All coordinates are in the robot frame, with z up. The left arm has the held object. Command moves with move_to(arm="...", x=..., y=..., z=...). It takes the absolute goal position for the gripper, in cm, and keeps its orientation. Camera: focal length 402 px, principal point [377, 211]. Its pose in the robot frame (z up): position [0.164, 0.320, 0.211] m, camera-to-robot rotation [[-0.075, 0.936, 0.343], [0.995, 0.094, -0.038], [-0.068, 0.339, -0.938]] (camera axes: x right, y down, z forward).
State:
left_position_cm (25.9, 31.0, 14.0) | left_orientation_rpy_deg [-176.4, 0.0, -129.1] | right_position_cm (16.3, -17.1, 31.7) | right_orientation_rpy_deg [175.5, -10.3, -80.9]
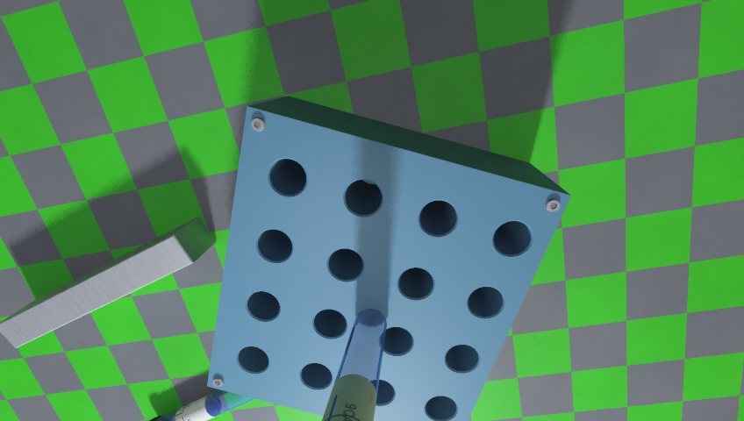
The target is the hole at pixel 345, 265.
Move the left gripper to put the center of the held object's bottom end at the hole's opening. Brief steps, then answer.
Now at (25.9, 31.0, 14.0)
Move by (-2.7, -1.3, -0.1)
x: 25.9 - 2.7 = 23.2
y: 31.0 - 1.3 = 29.7
z: 14.0 - 0.1 = 13.9
=> move_to(arm="left", x=23.2, y=29.7, z=13.9)
